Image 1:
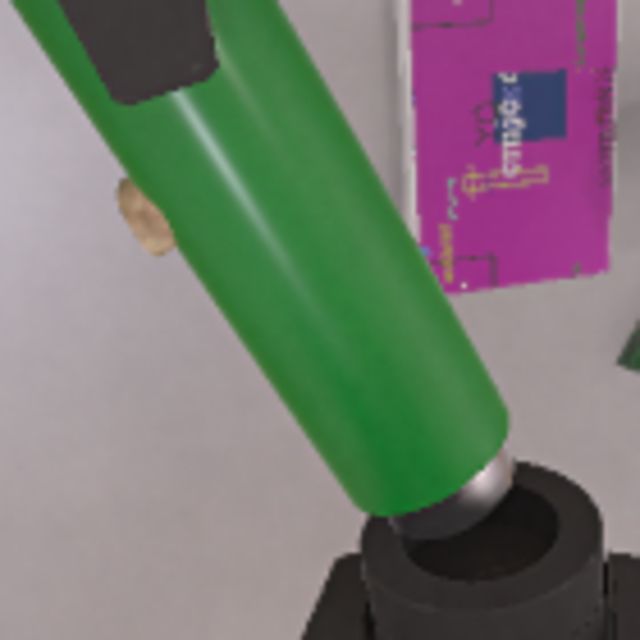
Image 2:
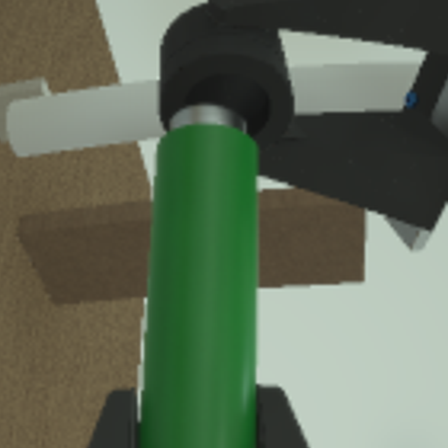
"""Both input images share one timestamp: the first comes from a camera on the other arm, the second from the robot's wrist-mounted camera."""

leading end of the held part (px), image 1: (453, 492)
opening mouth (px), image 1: (480, 528)
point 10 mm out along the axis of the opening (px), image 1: (471, 455)
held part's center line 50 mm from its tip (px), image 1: (214, 109)
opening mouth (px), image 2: (227, 109)
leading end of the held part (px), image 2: (208, 125)
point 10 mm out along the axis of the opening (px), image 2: (229, 138)
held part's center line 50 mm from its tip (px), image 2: (199, 362)
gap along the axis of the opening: 3 mm
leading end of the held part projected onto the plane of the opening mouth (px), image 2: (207, 118)
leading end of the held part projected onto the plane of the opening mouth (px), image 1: (455, 511)
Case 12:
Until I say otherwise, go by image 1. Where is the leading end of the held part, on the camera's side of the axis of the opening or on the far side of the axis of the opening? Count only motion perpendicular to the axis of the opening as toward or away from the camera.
far side
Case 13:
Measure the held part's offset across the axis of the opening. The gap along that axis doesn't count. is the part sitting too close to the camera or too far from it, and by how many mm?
too far from the camera, 4 mm
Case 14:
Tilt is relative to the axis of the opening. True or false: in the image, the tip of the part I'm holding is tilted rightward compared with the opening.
True
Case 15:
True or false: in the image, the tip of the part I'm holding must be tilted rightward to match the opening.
False
